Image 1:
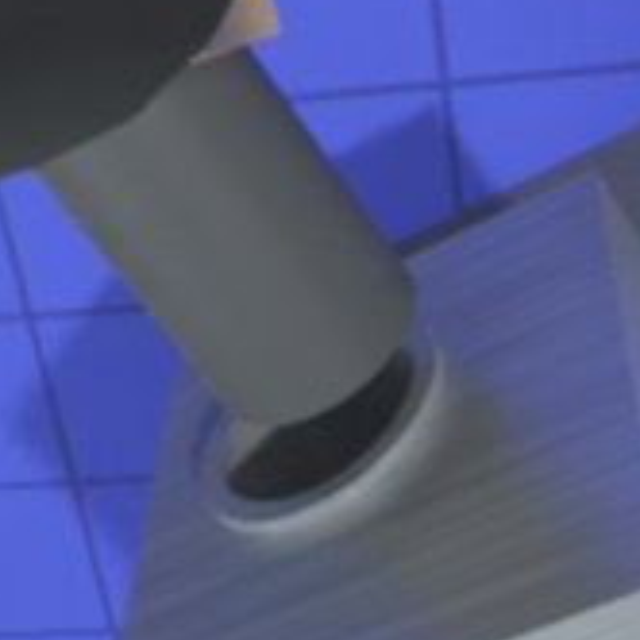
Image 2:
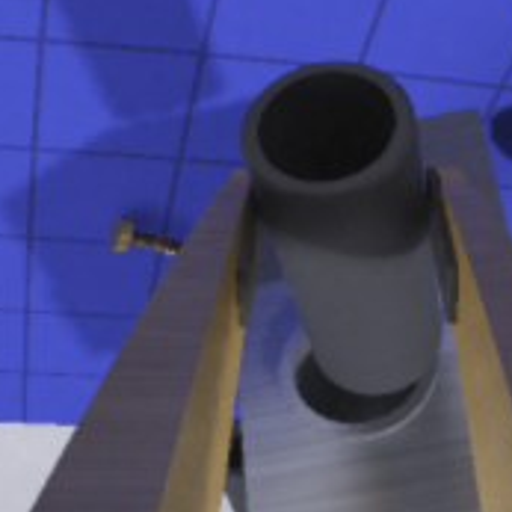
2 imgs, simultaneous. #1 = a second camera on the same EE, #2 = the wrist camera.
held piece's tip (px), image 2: (376, 334)
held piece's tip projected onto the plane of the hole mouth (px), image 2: (382, 354)
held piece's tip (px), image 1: (316, 336)
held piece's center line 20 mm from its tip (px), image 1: (209, 196)
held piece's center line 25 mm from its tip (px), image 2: (359, 262)
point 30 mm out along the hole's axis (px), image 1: (148, 200)

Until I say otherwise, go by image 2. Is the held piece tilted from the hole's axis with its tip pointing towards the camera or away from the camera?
away

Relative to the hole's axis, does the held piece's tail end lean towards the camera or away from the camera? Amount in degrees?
4 degrees towards
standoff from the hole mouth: 7.5 mm
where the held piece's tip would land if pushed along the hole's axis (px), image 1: (355, 386)
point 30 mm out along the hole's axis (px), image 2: (326, 274)
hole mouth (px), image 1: (315, 411)

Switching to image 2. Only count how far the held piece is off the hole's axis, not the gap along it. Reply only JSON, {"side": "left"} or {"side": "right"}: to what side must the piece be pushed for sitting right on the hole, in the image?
{"side": "left"}

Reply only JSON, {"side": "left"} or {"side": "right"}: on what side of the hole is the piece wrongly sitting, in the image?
{"side": "right"}
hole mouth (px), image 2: (357, 364)

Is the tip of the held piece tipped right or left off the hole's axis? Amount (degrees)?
1 degree left

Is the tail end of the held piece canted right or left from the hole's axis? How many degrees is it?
1 degree right

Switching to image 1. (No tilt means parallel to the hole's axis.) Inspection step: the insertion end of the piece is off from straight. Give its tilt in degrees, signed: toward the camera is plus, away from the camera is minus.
-4°
